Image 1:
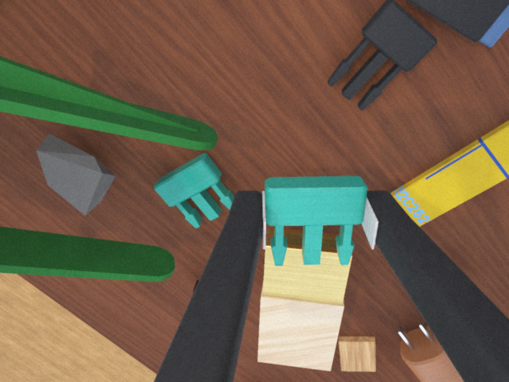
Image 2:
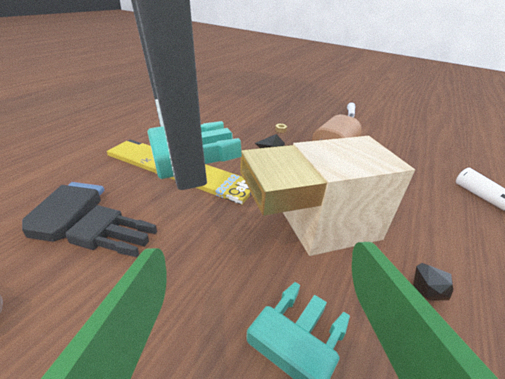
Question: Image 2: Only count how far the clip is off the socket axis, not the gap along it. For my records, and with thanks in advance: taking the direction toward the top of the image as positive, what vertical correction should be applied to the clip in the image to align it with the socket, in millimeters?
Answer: -20.4 mm

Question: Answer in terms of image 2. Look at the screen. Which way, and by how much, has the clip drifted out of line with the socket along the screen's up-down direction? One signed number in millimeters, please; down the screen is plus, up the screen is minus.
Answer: -20.4 mm

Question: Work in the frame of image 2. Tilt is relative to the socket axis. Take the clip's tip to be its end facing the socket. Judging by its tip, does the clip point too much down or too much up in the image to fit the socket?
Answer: up

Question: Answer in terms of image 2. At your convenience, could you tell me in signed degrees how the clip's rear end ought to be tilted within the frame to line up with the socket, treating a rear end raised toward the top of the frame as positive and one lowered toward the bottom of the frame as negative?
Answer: +5°

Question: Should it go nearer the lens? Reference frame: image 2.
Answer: No

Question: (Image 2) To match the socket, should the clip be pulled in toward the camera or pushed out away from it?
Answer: Pushed out
